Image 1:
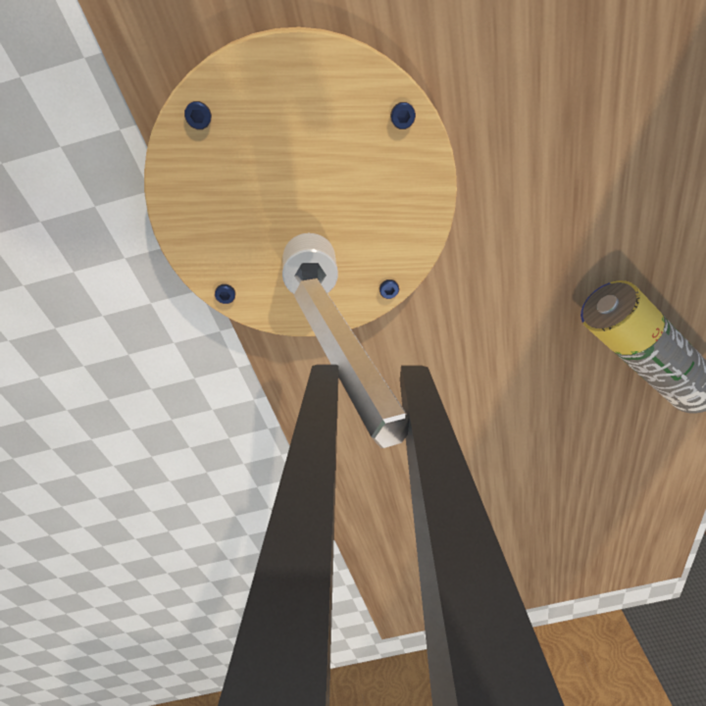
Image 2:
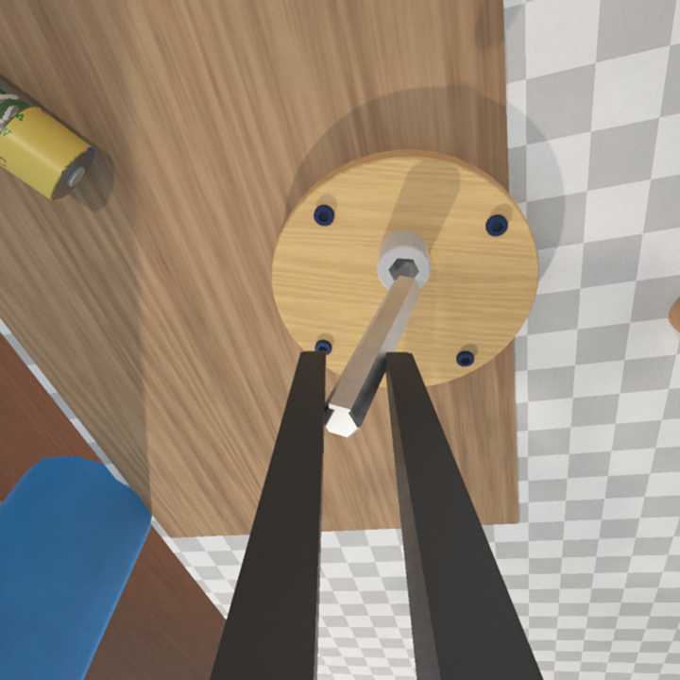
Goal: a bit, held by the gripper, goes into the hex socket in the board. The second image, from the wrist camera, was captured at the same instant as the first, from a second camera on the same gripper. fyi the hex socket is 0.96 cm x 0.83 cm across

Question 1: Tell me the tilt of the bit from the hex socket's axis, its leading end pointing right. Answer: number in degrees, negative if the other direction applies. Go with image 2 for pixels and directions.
15
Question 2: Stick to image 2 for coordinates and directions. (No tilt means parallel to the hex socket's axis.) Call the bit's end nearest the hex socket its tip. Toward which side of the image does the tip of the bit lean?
Right
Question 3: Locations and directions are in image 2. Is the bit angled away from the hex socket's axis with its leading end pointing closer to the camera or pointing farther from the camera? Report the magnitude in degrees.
farther, 2°
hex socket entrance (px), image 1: [310, 275]
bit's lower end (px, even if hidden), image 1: [309, 291]
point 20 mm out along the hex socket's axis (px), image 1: [312, 312]
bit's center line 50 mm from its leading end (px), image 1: [380, 410]
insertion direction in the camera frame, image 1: [-0.09, -0.59, 0.80]
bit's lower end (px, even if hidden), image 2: [406, 287]
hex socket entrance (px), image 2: [403, 270]
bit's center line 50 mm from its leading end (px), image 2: [349, 400]
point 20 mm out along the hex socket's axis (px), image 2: [404, 305]
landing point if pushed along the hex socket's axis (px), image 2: [405, 271]
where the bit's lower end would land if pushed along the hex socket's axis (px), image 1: [308, 274]
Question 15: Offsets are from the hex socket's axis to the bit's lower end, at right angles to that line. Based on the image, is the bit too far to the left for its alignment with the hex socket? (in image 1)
Yes
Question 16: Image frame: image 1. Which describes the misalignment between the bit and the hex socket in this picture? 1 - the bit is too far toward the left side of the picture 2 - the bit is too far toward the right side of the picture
1
